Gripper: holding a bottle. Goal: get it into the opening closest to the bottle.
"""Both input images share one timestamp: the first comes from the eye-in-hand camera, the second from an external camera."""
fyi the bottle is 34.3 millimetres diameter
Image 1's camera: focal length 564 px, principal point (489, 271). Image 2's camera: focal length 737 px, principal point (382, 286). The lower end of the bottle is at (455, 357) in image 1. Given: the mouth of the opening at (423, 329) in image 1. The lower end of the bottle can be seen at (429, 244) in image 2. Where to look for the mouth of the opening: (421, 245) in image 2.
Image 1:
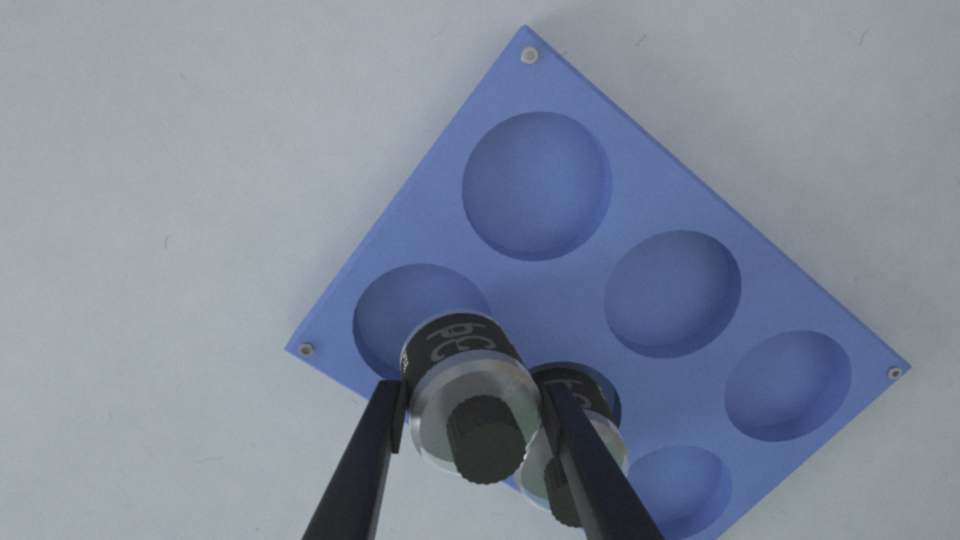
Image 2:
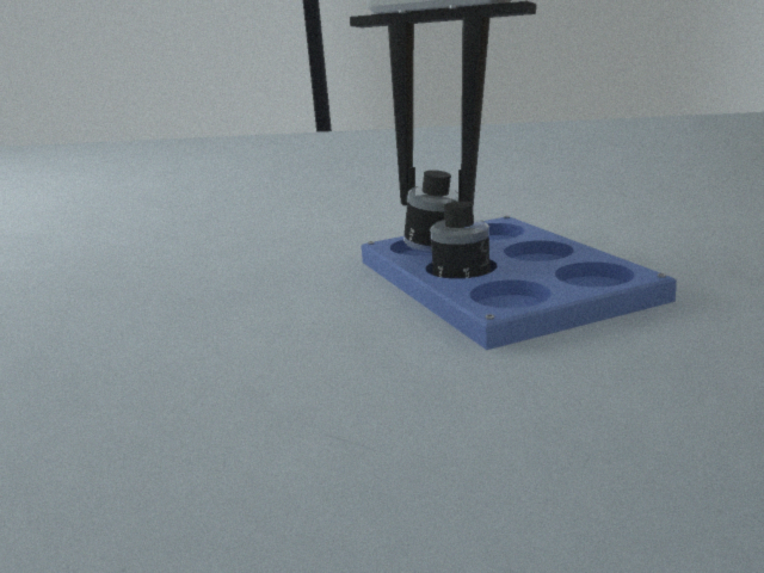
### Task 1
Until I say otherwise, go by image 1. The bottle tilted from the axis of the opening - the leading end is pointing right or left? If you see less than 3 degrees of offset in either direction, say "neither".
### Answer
Left
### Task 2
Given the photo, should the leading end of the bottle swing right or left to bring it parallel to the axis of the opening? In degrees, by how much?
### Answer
Right, 10 degrees
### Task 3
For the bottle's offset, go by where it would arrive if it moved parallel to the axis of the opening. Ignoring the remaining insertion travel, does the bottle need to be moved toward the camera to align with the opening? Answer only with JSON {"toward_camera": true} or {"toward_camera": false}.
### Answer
{"toward_camera": true}
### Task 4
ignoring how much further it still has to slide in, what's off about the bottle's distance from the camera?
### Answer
it's too far
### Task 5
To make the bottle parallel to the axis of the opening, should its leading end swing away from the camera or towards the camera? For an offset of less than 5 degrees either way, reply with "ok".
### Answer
ok
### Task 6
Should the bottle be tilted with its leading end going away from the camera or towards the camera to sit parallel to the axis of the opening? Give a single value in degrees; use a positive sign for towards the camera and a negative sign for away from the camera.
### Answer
1
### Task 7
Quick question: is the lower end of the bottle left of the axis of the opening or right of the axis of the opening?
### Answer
Right
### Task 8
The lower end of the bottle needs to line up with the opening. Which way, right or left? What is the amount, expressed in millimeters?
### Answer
Left, 10 mm
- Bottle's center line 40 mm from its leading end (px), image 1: (483, 434)
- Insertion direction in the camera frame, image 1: [-0.05, -0.35, 0.94]
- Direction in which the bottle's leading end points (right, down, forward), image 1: [-0.23, -0.33, 0.92]
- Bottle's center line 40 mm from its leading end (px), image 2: (436, 185)
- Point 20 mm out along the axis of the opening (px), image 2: (420, 216)
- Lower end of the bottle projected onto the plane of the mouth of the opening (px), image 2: (429, 250)
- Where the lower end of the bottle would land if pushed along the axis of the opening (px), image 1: (455, 351)
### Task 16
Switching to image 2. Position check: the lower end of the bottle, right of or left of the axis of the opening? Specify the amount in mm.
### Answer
Right, 5 mm
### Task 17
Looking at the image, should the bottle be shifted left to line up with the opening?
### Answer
Yes
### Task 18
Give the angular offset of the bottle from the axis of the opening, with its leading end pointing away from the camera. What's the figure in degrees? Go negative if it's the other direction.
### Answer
4
